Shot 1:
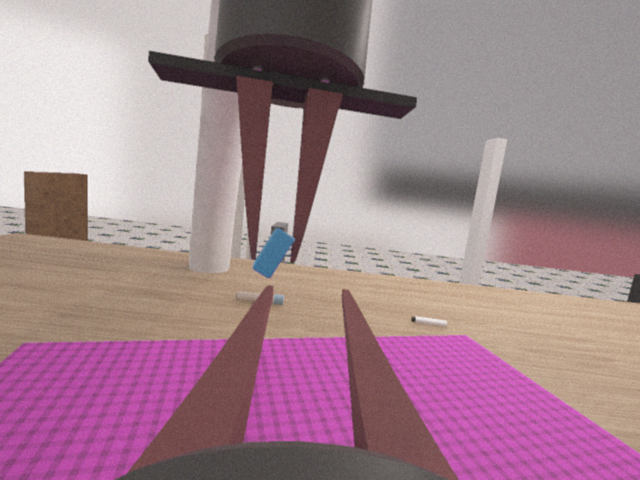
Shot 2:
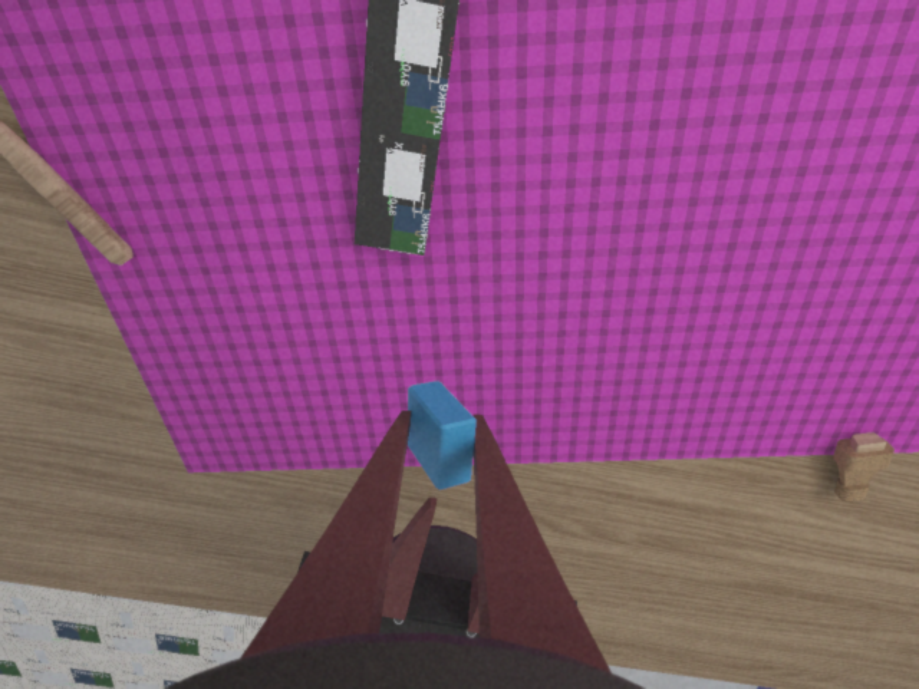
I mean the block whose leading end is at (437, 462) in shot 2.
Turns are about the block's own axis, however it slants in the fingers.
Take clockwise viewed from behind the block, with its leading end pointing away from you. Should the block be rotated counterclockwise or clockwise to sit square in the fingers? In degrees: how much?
clockwise, 27 degrees
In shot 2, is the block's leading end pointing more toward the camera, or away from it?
away
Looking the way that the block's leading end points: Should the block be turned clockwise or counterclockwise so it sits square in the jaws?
clockwise
